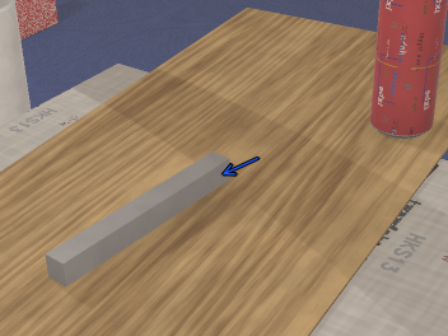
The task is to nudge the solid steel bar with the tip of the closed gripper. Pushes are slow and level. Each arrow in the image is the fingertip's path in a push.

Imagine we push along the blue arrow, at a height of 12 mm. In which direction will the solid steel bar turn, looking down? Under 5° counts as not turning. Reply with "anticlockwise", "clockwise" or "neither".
neither
